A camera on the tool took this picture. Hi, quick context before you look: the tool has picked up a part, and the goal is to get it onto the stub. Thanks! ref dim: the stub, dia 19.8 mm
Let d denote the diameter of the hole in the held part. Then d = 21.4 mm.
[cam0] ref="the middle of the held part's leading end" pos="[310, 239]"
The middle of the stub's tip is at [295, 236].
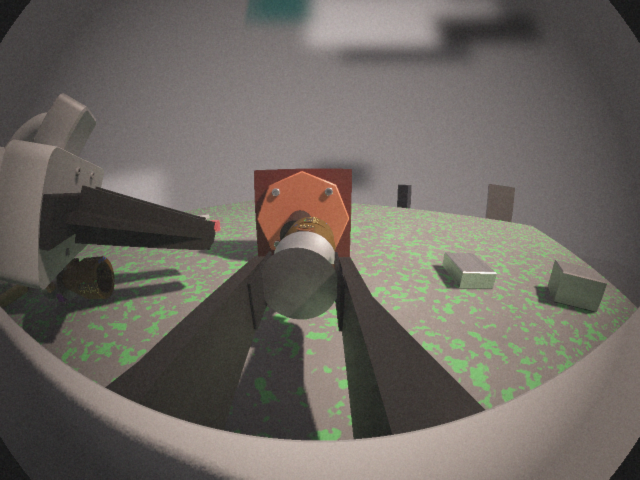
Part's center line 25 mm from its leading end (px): [307, 252]
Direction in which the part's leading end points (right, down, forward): [0.03, -0.26, 0.96]
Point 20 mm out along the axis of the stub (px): [292, 245]
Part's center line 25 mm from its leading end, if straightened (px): [309, 252]
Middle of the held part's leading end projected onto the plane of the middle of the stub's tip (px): [310, 239]

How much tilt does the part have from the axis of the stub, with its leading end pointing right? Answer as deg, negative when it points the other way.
3
